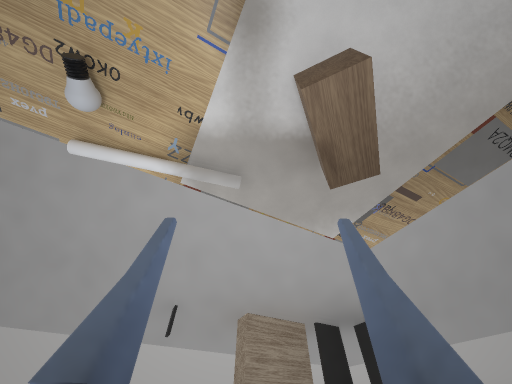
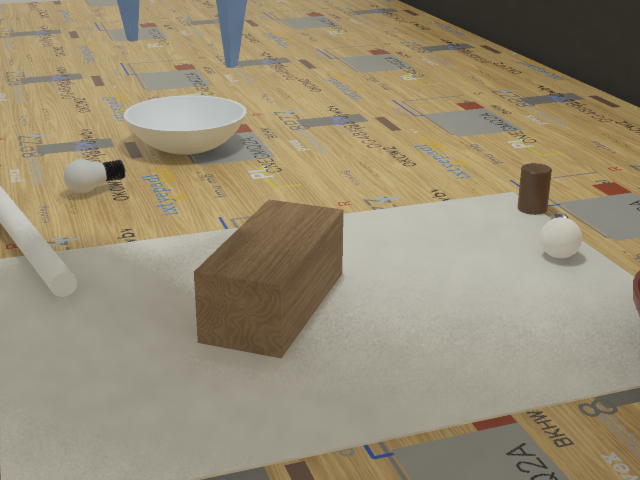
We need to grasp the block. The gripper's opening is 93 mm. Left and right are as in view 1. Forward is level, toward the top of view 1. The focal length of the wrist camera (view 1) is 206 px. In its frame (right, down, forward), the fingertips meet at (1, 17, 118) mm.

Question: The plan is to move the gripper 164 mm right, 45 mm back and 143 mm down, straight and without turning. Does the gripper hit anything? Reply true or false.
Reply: true

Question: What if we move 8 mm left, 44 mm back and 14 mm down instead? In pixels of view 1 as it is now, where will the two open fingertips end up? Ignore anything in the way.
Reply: (185, 244) and (307, 245)

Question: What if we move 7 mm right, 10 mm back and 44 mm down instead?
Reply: (206, 184) and (327, 185)

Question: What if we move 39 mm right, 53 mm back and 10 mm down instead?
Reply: (247, 255) and (366, 256)

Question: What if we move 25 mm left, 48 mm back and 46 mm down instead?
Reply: (177, 215) and (280, 216)

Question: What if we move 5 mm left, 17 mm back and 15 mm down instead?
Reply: (182, 219) and (318, 220)

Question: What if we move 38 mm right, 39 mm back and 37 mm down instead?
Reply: (247, 216) and (359, 217)

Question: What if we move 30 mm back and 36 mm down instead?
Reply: (199, 209) and (315, 210)

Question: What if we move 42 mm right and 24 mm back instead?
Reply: (249, 244) and (392, 245)
